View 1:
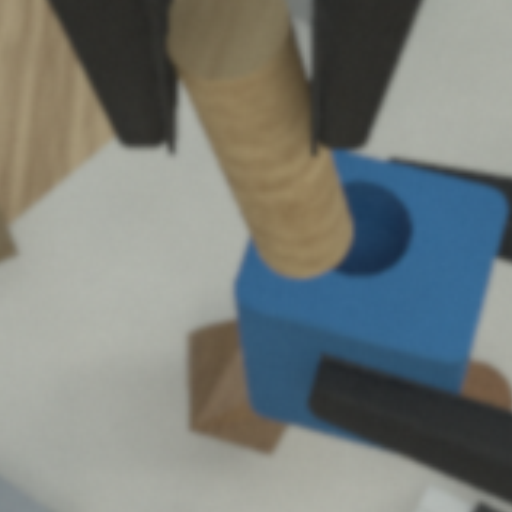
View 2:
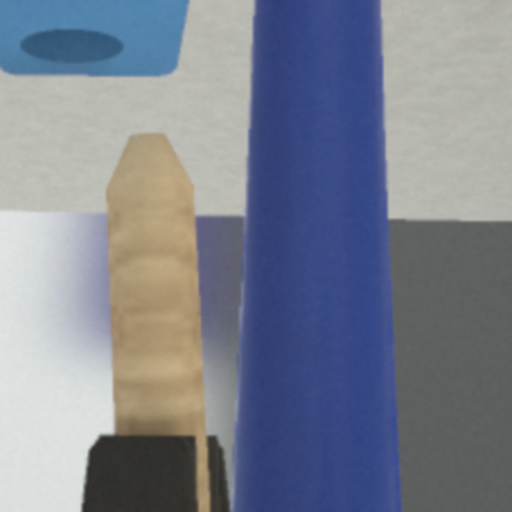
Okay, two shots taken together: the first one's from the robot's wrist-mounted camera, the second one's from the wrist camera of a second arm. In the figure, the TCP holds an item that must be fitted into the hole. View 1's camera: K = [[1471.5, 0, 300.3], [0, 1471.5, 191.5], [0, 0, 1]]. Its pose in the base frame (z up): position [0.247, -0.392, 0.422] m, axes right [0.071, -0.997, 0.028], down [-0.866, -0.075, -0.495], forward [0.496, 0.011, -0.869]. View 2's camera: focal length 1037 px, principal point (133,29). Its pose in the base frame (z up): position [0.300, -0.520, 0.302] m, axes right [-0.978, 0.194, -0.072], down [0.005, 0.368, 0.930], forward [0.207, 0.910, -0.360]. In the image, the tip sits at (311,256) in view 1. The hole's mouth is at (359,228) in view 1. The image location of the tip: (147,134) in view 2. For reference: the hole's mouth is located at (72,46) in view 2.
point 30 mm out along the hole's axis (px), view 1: (366,113)
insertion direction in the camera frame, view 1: [0.01, 0.44, 0.90]
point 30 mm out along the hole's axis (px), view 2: (66,282)
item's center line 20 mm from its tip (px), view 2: (154,293)
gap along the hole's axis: 11 mm
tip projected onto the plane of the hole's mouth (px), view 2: (147,55)
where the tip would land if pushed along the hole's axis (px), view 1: (312,290)
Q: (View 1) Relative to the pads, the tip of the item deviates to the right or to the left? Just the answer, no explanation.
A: right
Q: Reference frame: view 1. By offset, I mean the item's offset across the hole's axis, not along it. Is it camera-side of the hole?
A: Yes.
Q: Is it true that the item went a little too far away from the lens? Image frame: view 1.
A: No
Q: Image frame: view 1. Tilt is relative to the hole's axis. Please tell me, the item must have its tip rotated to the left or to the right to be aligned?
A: To the left.
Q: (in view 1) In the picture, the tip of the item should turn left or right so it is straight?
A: left
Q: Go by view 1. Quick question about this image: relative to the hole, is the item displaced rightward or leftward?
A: It's displaced leftward.
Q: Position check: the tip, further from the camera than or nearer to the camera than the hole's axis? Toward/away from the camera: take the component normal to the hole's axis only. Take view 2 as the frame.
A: further
